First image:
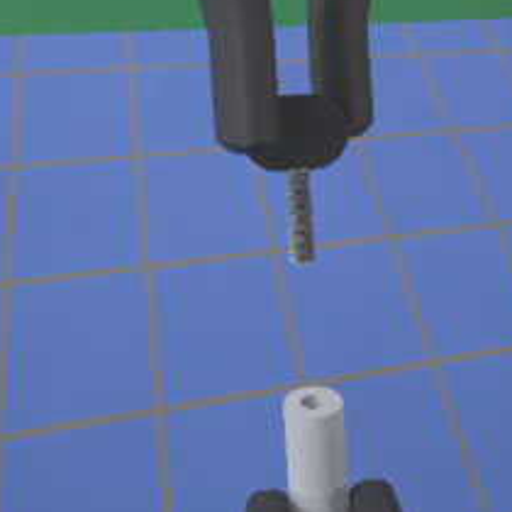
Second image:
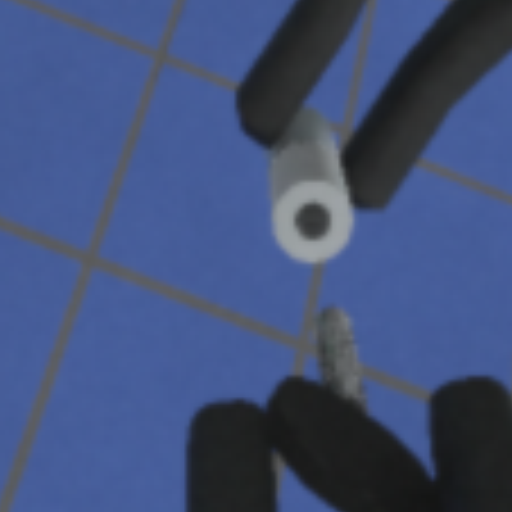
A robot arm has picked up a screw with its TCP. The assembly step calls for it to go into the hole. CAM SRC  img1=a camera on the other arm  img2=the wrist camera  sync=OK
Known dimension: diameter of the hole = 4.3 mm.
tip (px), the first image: (303, 261)
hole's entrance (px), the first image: (313, 401)
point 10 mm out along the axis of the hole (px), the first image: (308, 338)
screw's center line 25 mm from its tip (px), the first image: (293, 104)
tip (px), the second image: (331, 325)
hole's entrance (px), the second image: (313, 221)
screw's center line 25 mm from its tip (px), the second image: (361, 497)
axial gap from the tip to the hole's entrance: 22.4 mm
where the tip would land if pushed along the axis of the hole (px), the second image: (313, 221)
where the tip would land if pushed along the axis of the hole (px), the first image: (313, 401)
